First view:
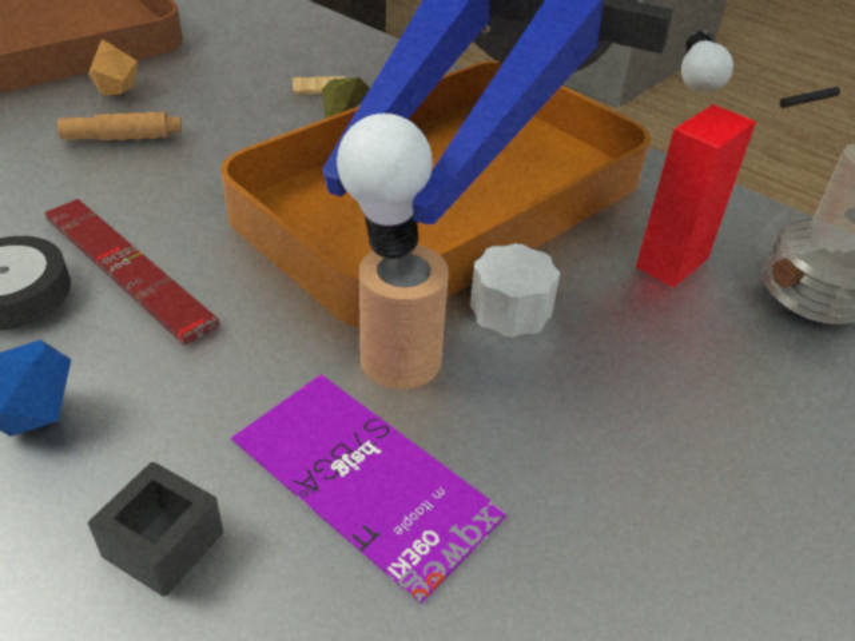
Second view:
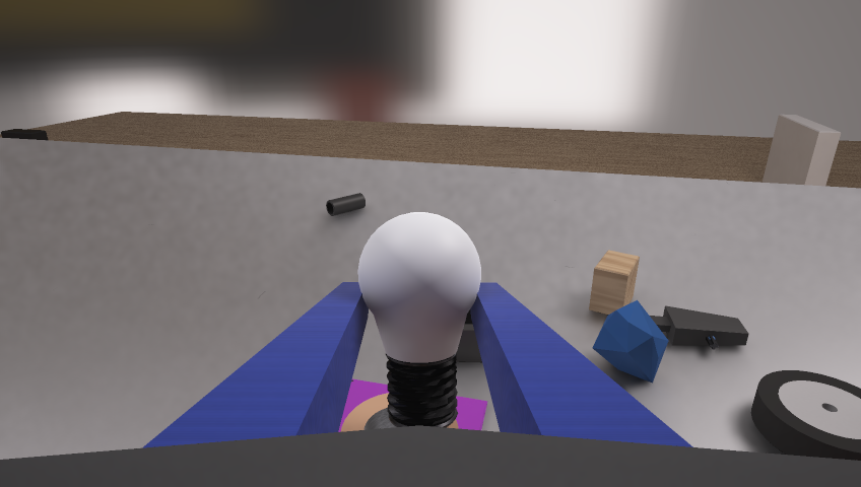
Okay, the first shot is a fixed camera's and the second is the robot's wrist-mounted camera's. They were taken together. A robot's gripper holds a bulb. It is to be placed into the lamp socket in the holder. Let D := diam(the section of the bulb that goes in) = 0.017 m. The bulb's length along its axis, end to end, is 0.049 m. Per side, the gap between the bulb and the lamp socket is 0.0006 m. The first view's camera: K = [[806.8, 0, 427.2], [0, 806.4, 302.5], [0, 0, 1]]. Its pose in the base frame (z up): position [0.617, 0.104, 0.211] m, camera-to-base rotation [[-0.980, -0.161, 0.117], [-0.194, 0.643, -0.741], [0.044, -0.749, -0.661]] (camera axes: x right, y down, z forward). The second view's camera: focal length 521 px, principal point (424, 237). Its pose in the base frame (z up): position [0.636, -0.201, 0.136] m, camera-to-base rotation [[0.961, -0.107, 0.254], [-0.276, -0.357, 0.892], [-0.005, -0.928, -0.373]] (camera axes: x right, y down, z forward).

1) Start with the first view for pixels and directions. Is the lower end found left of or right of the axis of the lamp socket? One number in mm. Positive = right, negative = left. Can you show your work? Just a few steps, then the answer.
Lower end at (394, 240), lamp socket at (403, 269)
Gap along the axis ≈ 7.4 mm
Pushed straight in, it lands at (393, 258)
Its miss has a component of 10.3 px left
Scale that way ≈ 3.0 px/mm
Offset = 10.3 / 3.0 = 3.4 mm
=> -3.4
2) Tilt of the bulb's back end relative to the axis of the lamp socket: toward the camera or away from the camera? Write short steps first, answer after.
Lower end at (394, 240)
30 mm back along its center line: (386, 174)
If it were straight, that would be at (395, 162)
The difference has a component of 10.6 px toward the camera
At about 1.77 px/mm, that's 10.6 / 1.77 = 6.0 mm
Its back end leans asin(6.0 / 30) = 12° that way, so its lower end points away from the camera
=> toward
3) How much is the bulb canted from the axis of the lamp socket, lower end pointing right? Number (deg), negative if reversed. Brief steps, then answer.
Lower end at (394, 240)
30 mm back along its center line: (386, 174)
If it were straight, that would be at (395, 162)
The difference has a component of 8.9 px left
At about 3.3 px/mm, that's 8.9 / 3.3 = 2.7 mm
Its back end leans asin(2.7 / 30) = 5° that way, so its lower end points right
=> 5
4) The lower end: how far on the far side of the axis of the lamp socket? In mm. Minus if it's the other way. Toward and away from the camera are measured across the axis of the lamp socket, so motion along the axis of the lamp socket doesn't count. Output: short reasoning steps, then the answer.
The first view: lower end at (394, 240), lamp socket at (403, 269)
The second view: lower end at (422, 416), lamp socket at (399, 429)
Let g be the gap along the axis, d the offset away from the first view's camera, and s the offset to the right in the first view
s ≈ -3.4 mm
In the first view it looks 9.5 mm out along the axis: 0.78 g + 0.63 d + 0.01 s = 9.5
In the second view it looks 2.8 mm out along the axis: 0.74 g - 0.61 d - 0.27 s = 2.8
Solving: g = 7.4 mm, d = 5.9 mm
=> 5.9
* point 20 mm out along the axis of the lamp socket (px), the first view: (405, 220)
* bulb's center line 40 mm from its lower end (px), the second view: (419, 252)
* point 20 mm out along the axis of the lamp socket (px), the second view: (397, 363)
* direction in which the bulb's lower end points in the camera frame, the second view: [0.02, 0.99, 0.16]
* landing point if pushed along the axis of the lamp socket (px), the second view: (422, 440)
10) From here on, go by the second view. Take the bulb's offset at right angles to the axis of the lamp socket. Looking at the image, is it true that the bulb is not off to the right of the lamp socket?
No
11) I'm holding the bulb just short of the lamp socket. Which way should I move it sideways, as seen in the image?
Left.
